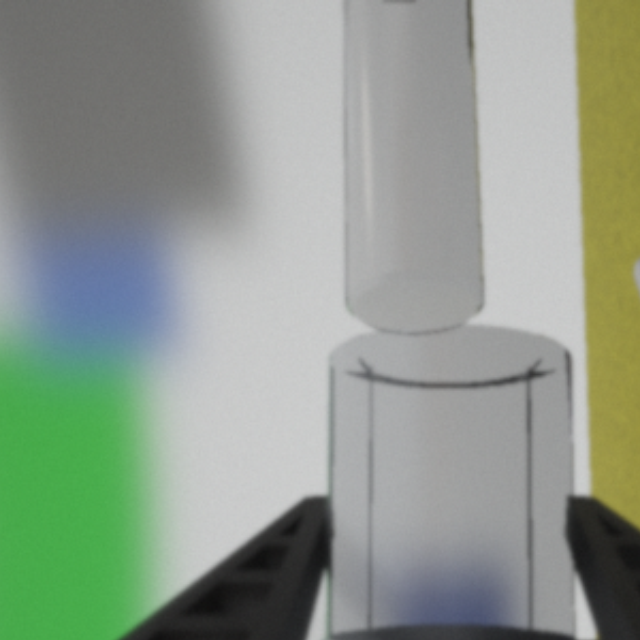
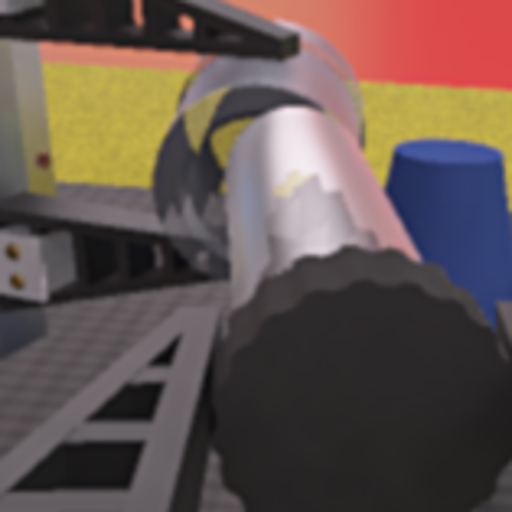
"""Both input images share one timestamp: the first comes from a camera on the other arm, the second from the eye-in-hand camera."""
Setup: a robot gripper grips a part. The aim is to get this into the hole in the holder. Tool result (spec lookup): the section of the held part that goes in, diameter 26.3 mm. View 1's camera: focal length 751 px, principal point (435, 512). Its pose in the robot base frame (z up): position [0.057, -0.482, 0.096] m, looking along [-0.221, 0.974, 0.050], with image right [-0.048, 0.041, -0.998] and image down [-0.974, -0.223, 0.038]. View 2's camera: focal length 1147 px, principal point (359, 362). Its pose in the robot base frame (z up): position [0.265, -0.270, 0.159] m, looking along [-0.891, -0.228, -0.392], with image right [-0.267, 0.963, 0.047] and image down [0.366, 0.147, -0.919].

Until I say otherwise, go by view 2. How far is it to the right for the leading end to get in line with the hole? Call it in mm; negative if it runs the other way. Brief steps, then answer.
Leading end at (295, 176), hole at (258, 191)
Gap along the axis ≈ 12.1 mm
Pushed straight in, it lands at (297, 159)
Its miss has a component of 33.3 px to the right
Scale that way ≈ 5.04 px/mm
Offset = 33.3 / 5.04 = 6.6 mm
=> -6.6
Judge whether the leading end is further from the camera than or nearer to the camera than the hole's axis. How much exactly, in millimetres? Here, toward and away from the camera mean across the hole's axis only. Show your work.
View 2: leading end at (295, 176), hole at (258, 191)
View 1: leading end at (415, 309), hole at (449, 361)
Let g be the gap along the axis, d the offset away from view 2's camera, and s the offset to the right in view 2
s ≈ 6.6 mm
In view 2 it looks -4.1 mm out along the axis: 0.29 g + 0.96 d - 0.05 s = -4.1
In view 1 it looks 9.6 mm out along the axis: 0.96 g + 0.04 d - 0.26 s = 9.6
Solving: g = 12.1 mm, d = -7.6 mm
=> Nearer, 7.6 mm
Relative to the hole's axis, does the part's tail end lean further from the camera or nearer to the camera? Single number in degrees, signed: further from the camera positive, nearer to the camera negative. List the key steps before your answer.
Leading end at (295, 176)
50 mm back along its center line: (319, 259)
If it were straight, that would be at (285, 269)
The difference has a component of 14.4 px nearer to the camera
At about 6.32 px/mm, that's 14.4 / 6.32 = 2.3 mm
Its tail end leans asin(2.3 / 50) = 3° that way, so its leading end points further from the camera
=> -3
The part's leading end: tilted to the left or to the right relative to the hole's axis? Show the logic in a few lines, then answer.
Leading end at (295, 176)
50 mm back along its center line: (319, 259)
If it were straight, that would be at (285, 269)
The difference has a component of 31.9 px to the right
At about 6.73 px/mm, that's 31.9 / 6.73 = 4.7 mm
Its tail end leans asin(4.7 / 50) = 5° that way, so its leading end points to the left
=> Left
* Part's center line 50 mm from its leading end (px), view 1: (409, 74)
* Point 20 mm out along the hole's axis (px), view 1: (449, 251)
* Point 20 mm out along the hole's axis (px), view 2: (252, 222)
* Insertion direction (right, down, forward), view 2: [-0.02, -0.42, 0.91]
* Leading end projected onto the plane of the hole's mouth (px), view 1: (415, 372)
